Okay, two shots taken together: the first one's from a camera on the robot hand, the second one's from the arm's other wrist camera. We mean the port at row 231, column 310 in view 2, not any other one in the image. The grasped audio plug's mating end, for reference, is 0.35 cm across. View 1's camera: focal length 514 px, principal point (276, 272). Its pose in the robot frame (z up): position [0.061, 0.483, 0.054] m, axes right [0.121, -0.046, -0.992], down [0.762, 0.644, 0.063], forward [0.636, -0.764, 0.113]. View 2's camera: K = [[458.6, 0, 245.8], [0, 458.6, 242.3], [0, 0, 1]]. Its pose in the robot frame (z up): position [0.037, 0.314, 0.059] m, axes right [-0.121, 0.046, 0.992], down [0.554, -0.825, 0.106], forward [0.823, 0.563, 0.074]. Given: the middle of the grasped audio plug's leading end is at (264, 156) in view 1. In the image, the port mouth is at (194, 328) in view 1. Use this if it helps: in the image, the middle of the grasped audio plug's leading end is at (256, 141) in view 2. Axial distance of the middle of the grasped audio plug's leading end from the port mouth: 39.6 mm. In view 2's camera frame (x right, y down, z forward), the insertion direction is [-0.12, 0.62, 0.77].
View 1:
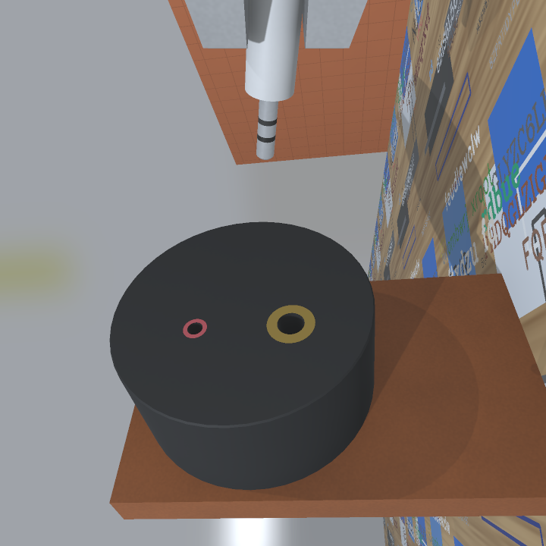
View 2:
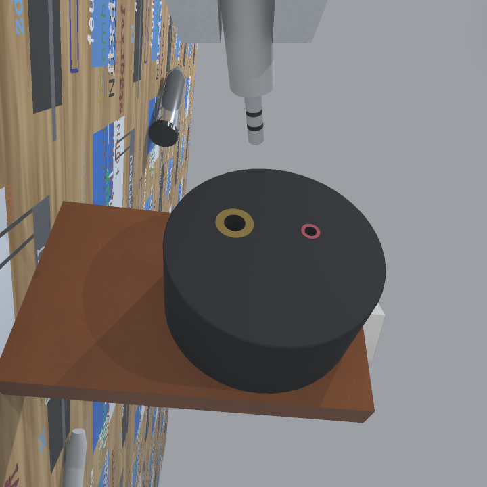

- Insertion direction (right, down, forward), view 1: [0.12, 0.71, 0.70]
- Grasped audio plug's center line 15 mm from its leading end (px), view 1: (270, 84)
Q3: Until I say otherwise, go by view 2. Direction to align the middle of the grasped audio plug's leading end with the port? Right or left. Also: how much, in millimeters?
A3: 19.6 mm right
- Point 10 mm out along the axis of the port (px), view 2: (318, 209)
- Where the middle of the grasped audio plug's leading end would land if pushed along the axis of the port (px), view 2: (236, 250)
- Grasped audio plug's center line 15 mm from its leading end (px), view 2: (251, 80)
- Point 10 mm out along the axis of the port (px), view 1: (184, 301)
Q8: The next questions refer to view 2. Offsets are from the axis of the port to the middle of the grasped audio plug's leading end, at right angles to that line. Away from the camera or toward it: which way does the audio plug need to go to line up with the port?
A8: away
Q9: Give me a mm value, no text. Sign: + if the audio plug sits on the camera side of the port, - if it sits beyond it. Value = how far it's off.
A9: 14.8
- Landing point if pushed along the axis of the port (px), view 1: (286, 291)
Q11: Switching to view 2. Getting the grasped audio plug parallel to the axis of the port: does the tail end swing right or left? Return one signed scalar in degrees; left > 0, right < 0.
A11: -11.3
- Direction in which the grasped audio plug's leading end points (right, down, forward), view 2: [0.08, 0.63, 0.77]
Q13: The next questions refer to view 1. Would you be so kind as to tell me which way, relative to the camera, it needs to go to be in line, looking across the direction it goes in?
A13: Toward the camera
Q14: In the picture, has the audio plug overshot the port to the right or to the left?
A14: It has overshot to the right.
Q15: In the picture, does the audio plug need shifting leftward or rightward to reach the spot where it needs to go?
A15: It needs shifting leftward.
